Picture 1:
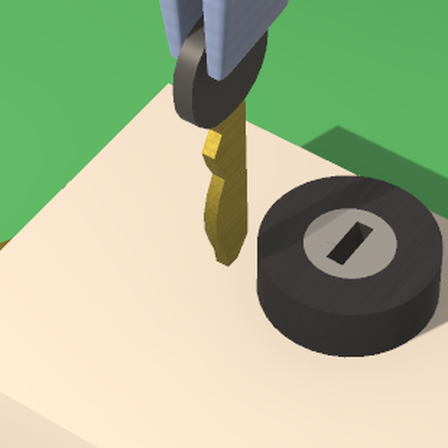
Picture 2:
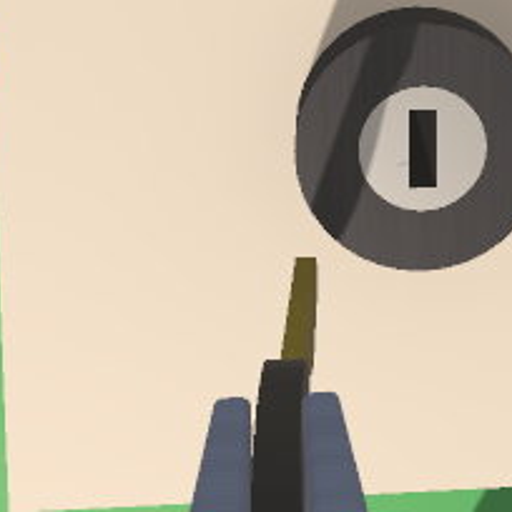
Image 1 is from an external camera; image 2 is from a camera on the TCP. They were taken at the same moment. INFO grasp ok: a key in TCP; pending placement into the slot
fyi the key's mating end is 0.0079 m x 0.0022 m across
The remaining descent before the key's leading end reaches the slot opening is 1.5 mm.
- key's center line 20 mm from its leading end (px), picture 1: [224, 162]
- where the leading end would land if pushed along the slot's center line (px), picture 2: [307, 276]
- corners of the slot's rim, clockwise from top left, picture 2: [409, 110], [436, 109], [436, 187], [409, 187]

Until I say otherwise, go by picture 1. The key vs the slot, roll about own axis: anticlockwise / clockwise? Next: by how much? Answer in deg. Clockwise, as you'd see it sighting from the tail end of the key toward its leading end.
0.3° clockwise

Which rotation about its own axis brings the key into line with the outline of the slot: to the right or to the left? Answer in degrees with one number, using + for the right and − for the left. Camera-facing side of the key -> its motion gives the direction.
0.3

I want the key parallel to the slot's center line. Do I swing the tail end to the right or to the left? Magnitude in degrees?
1.1° right
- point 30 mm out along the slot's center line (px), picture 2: [451, 256]
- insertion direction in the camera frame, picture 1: [0.00, 0.73, 0.69]

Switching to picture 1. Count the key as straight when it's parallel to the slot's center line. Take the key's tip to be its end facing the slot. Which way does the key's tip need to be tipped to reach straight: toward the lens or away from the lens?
Away from the lens, by 1.7°.

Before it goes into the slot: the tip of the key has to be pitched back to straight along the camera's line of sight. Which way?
Away from the lens
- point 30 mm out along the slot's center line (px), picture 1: [356, 101]

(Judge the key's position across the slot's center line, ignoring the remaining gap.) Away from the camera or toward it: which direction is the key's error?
Toward the camera.
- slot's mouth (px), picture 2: [422, 148]
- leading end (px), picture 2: [307, 282]
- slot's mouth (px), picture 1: [350, 243]
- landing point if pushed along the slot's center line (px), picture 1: [227, 265]
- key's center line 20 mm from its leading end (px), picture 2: [297, 369]
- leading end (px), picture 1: [227, 259]

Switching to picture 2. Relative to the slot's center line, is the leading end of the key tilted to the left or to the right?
right

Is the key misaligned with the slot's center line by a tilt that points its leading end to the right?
yes
